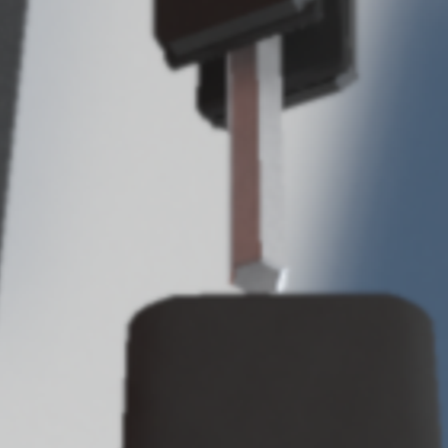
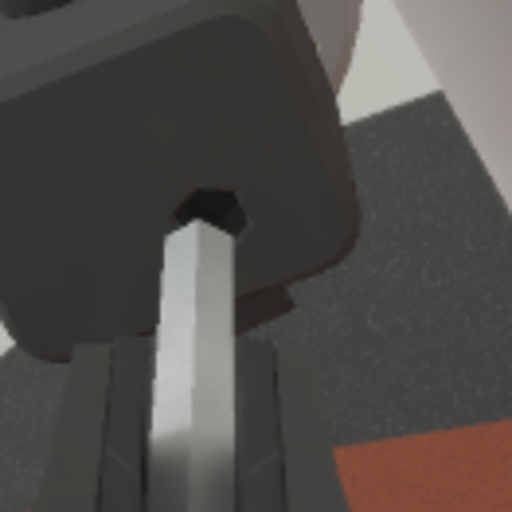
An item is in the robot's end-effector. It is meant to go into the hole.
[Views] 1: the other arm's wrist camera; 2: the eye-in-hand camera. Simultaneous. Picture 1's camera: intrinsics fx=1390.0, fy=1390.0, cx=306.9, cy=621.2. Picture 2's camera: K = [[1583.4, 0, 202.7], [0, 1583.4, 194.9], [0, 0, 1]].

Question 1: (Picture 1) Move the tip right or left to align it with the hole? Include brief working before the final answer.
Tip at (257, 279), hole at (231, 366)
Gap along the axis ≈ 9.7 mm
Pushed straight in, it lands at (257, 366)
Its miss has a component of 26.4 px right
Scale that way ≈ 11.27 px/mm
Offset = 26.4 / 11.27 = 2.3 mm
Answer: Left
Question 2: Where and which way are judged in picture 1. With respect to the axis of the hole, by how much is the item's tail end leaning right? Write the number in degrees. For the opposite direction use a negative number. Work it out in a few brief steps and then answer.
Tip at (257, 279)
20 mm back along its center line: (254, 117)
If it were straight, that would be at (256, 115)
The difference has a component of 2.2 px left
At about 10.22 px/mm, that's 2.2 / 10.22 = 0.2 mm
Its tail end leans asin(0.2 / 20) = 1° that way, so its tip points right
Answer: -1
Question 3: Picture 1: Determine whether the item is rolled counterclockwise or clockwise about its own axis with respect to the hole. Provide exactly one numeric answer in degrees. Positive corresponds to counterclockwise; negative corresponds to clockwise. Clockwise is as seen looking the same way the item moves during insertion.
-21
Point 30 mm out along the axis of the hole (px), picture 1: (232, 111)
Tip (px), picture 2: (199, 251)
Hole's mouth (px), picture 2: (211, 221)
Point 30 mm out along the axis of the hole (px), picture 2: (214, 423)
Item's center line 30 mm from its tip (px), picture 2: (192, 491)
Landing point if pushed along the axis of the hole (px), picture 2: (199, 197)
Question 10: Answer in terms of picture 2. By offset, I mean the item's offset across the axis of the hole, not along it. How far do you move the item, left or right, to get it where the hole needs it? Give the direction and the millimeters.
1.0 mm right
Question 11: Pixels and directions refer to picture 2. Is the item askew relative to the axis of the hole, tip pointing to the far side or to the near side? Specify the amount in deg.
Near side, 1°
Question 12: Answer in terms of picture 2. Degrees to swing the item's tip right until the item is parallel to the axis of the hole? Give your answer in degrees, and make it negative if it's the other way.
-1
